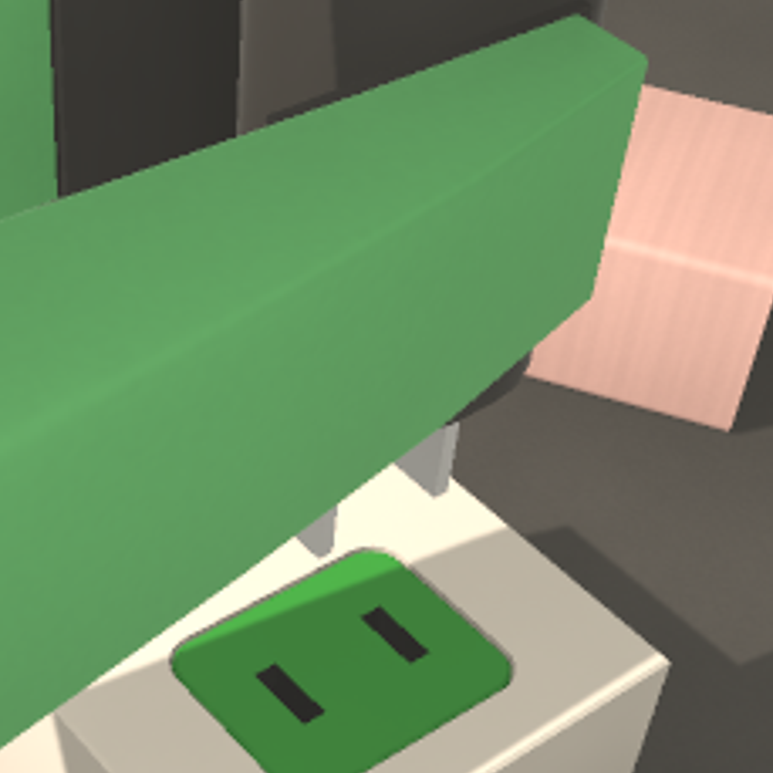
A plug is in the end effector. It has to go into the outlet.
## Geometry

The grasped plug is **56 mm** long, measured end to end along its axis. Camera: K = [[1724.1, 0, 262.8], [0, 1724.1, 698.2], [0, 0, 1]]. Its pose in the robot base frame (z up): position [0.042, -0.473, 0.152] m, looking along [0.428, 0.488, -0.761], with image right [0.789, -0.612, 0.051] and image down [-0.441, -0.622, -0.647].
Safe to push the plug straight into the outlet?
Yes. It's lined up and straight, so guide it straight in.
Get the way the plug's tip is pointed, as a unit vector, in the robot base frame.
[0.00, 0.00, -1.00]
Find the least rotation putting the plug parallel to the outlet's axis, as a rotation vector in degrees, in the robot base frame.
[0, 0, 0]
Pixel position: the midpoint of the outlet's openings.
[343, 663]
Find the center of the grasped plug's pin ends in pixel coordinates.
[359, 506]
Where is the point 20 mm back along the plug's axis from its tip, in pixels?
[384, 314]
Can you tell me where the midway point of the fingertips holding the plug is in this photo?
[449, 53]
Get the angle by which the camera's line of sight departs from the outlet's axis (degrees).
42
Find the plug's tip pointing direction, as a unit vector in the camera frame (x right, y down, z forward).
[-0.05, 0.65, 0.76]
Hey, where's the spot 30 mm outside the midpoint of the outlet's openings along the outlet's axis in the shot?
[375, 415]
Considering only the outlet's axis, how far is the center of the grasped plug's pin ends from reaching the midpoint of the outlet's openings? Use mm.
20 mm
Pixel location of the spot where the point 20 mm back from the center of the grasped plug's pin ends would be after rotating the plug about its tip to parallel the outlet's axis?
[384, 314]
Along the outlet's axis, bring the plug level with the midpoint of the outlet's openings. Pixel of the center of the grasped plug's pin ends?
[340, 660]
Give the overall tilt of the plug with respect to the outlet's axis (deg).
0
